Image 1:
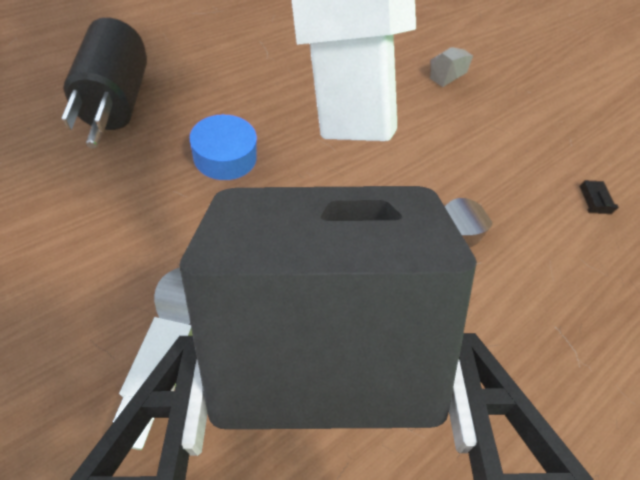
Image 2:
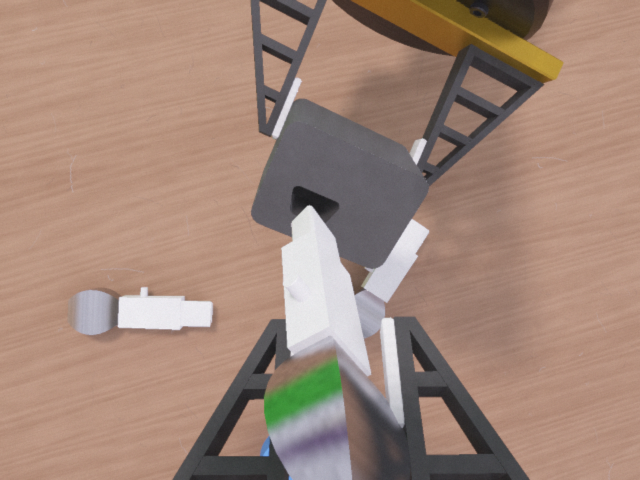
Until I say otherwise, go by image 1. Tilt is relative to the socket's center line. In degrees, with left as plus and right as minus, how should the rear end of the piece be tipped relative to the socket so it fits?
-6°
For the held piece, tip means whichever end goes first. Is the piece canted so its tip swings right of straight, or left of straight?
Right
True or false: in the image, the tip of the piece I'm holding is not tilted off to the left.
True
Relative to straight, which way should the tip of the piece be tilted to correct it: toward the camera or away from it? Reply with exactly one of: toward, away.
away
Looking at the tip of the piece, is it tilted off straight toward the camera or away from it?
Toward
